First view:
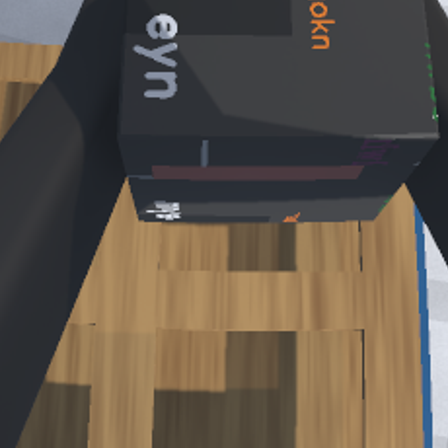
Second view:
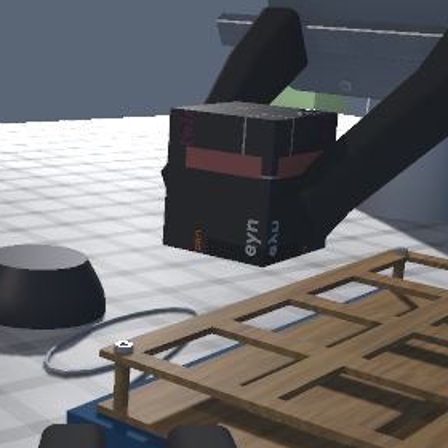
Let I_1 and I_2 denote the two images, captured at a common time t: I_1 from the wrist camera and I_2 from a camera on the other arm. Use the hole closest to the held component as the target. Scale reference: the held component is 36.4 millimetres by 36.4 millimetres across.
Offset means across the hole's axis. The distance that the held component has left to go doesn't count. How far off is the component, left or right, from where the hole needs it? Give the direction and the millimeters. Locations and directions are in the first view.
3 mm left
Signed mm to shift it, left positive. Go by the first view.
-3 mm
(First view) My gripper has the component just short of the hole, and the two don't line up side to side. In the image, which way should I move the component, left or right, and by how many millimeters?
Right, 3 mm
